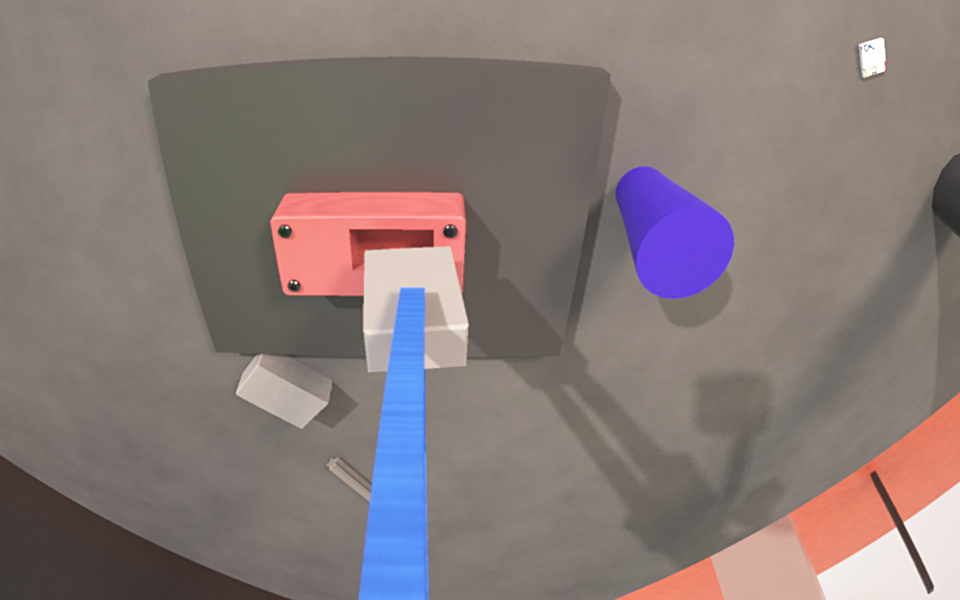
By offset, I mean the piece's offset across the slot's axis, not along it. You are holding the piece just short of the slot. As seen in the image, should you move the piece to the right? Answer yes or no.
No
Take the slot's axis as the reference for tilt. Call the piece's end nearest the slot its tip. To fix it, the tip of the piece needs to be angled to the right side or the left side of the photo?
It needs to be angled to the right side.
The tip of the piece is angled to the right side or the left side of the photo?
It is angled to the left side.
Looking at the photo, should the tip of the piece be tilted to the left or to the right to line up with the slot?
To the right.
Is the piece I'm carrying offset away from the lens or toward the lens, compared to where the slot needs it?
It's offset toward the lens.
